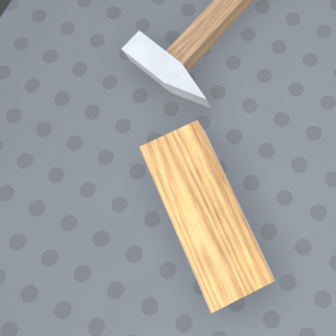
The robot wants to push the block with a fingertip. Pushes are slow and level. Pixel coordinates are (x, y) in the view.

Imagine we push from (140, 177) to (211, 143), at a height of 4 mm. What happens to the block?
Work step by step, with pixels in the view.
In the view, it goes mostly right.
The center of mass is at (207, 214).
The push's line passes above the center of mass.
Pushing right, above the center of mass, turns it clockwise.
Answer: It slides, and turns clockwise by about 35° (seen from above).
